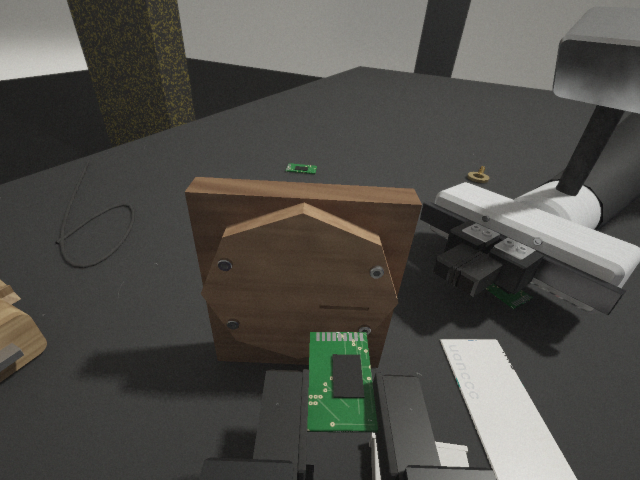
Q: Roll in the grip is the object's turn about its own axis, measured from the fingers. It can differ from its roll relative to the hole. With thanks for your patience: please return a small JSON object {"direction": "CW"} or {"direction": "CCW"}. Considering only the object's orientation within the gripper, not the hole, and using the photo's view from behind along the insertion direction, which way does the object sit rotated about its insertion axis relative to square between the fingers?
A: {"direction": "CCW"}
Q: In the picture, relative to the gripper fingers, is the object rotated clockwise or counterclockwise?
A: It's rotated counterclockwise.
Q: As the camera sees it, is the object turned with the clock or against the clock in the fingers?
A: against
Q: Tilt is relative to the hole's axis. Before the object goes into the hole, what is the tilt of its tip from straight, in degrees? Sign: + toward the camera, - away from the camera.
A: +4°
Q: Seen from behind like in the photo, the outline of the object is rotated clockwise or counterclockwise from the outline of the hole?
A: counterclockwise
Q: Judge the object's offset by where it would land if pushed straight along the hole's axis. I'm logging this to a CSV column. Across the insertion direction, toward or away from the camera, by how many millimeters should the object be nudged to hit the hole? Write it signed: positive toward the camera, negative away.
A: -6.6
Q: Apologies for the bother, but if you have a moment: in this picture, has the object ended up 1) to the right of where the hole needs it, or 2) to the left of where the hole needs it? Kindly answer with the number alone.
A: 2
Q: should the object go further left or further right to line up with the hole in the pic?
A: further right
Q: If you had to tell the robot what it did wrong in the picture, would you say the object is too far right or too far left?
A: I'd say it's too far left.
